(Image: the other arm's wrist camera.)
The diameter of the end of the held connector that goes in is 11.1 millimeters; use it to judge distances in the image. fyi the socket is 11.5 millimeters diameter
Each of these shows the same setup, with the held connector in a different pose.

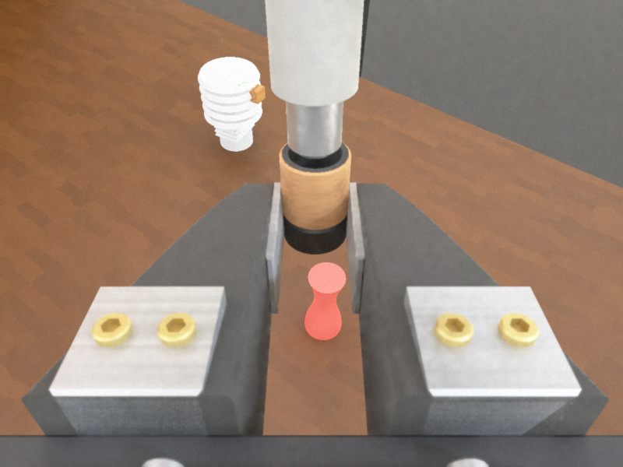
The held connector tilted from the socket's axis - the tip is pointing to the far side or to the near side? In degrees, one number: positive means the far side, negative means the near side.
0
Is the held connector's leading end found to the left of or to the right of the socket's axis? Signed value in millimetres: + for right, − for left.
-0.1
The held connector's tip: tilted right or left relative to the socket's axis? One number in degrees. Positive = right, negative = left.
0
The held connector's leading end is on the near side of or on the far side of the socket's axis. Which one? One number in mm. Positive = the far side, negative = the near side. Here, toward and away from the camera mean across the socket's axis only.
-0.1
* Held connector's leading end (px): (314, 148)
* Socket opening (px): (315, 153)

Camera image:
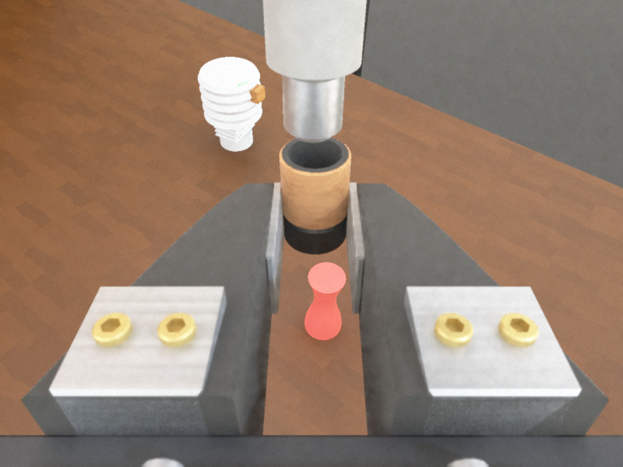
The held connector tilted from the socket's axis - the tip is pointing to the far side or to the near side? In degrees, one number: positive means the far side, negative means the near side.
-1
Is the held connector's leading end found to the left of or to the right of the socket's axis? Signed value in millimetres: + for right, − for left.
-0.5
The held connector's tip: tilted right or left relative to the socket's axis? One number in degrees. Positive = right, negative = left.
-1
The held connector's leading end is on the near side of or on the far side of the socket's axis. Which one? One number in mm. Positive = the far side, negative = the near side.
-4.5
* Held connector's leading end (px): (312, 132)
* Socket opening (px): (315, 153)

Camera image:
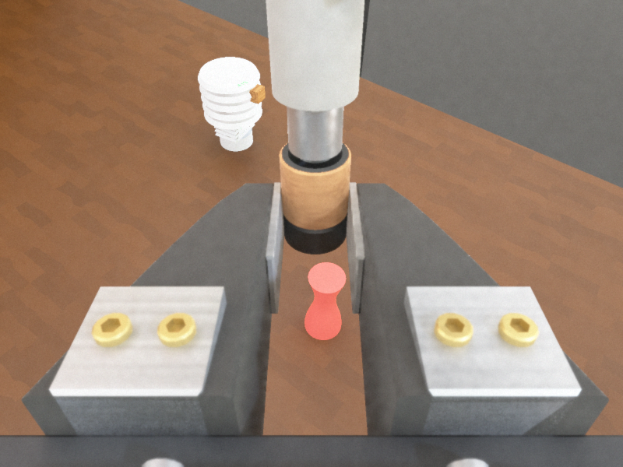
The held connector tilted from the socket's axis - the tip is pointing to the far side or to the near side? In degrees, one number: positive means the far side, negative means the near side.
0
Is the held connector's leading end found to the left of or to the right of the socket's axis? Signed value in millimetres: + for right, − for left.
0.0
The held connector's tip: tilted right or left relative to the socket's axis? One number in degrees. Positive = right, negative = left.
0
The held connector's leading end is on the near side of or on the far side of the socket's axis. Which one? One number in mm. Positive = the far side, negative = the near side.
0.0
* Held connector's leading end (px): (315, 152)
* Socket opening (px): (315, 153)

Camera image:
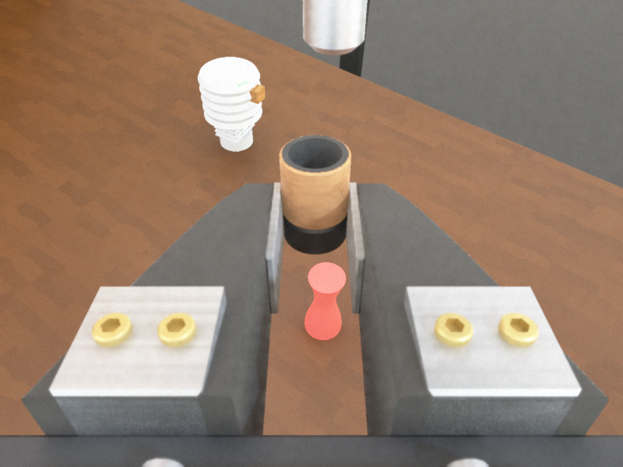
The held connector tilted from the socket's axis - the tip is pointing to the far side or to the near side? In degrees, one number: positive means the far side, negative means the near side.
0
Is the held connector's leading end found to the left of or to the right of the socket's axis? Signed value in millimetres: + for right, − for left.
+3.3
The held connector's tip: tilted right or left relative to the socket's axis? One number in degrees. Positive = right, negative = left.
0
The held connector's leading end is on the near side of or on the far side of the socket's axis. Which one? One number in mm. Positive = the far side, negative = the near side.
+3.3
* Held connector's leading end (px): (333, 46)
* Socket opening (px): (315, 153)

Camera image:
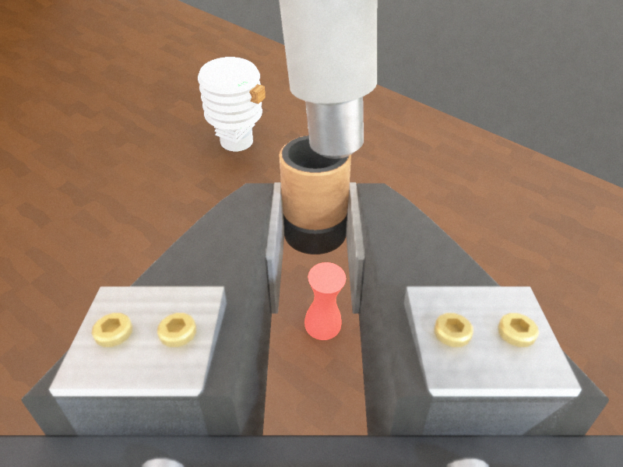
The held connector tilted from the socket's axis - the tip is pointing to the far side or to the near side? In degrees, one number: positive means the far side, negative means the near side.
-2
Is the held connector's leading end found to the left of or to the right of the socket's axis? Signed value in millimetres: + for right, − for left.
+4.6
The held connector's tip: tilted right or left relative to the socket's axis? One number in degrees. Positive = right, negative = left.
+5
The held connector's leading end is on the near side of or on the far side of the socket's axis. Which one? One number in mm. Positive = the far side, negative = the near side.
-0.2
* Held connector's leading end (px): (337, 148)
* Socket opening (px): (315, 153)

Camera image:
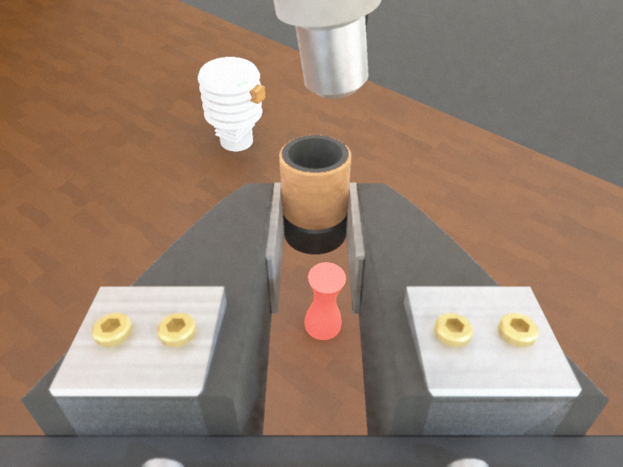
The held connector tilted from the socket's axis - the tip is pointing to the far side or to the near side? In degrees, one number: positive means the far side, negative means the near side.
+3
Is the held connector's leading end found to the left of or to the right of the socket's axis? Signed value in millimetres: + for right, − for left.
+4.0
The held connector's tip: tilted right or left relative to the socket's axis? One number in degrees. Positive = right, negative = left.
+8
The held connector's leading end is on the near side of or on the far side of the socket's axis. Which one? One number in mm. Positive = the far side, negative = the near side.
-5.5
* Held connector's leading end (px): (337, 87)
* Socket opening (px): (315, 153)

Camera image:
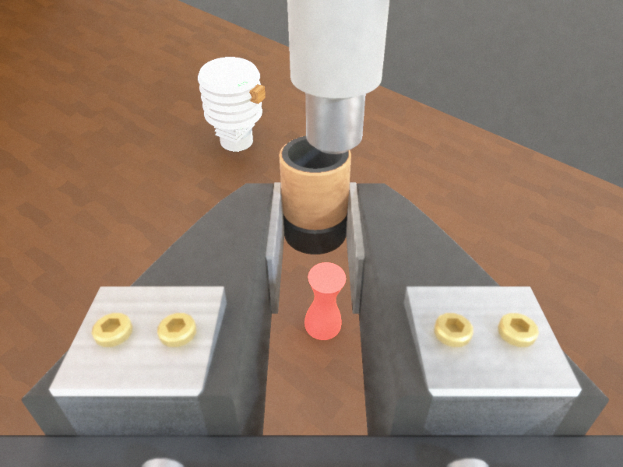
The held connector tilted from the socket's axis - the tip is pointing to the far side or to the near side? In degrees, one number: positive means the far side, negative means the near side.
0
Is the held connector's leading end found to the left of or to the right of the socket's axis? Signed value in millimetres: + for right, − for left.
+3.8
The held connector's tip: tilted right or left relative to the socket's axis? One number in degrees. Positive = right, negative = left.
0
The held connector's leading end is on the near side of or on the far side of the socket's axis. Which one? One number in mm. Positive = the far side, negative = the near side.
-2.2
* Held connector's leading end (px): (333, 143)
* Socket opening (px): (315, 153)
